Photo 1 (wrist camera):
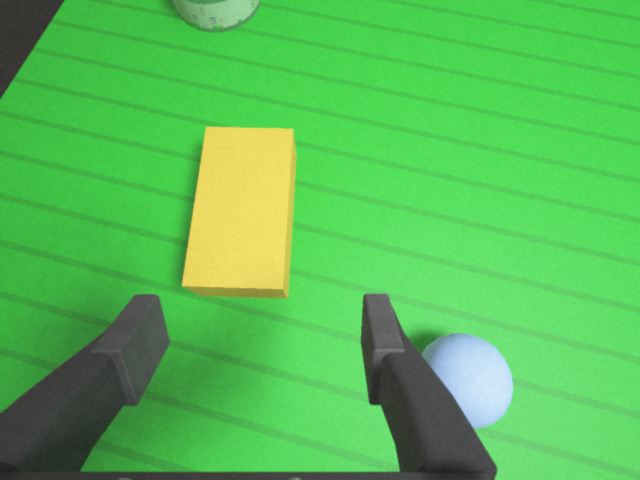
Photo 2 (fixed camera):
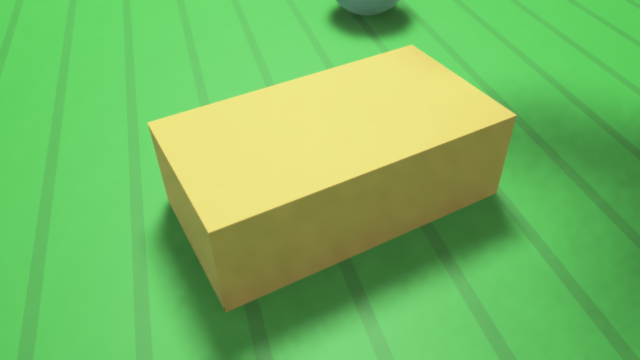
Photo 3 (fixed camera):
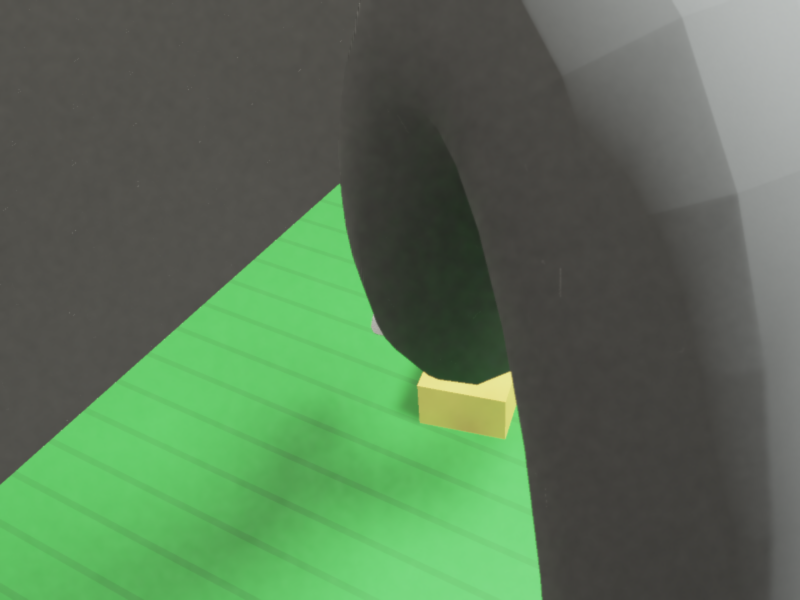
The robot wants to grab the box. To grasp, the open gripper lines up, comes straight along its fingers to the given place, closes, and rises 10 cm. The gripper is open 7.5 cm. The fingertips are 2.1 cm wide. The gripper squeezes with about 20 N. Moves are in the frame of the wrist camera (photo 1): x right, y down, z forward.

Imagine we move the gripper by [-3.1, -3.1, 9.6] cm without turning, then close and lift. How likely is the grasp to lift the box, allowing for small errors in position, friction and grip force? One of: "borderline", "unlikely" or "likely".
unlikely
